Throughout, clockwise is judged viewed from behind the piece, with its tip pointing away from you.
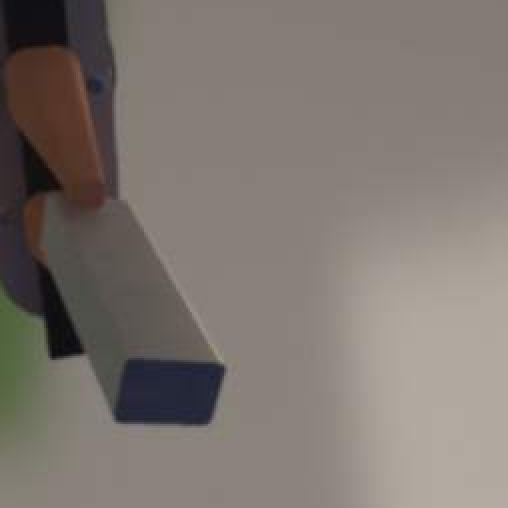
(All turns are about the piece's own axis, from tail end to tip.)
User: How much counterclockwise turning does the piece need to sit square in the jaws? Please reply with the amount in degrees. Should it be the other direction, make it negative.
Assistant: -14
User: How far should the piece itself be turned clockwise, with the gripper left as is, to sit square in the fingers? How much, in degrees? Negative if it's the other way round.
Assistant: 14
